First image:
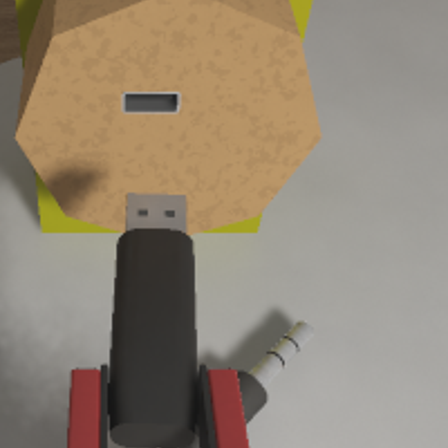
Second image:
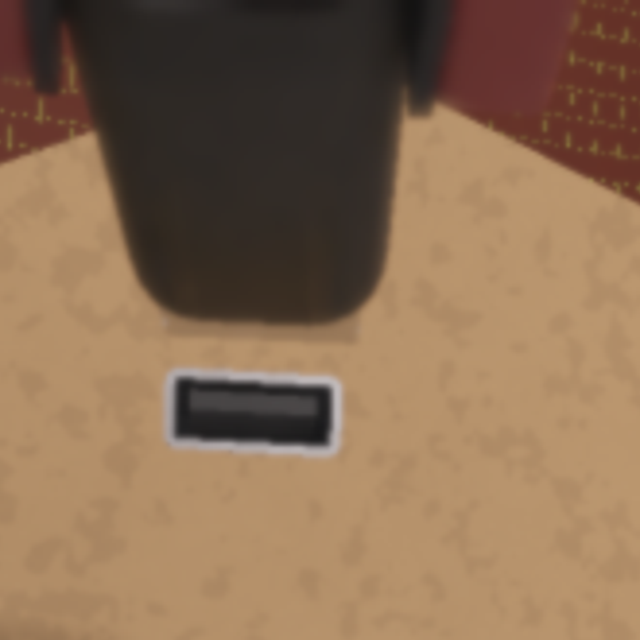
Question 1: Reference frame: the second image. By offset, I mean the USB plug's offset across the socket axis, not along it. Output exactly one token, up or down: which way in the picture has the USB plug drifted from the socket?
down
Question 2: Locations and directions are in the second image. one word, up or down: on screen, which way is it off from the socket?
down
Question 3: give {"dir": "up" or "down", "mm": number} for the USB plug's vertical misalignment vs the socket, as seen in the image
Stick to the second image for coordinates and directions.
{"dir": "down", "mm": 1}
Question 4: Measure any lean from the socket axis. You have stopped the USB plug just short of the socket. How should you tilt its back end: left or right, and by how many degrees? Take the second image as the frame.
Right, 2.9°
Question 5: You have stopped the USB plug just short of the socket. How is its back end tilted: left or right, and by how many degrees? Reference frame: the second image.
Left, 2.9°
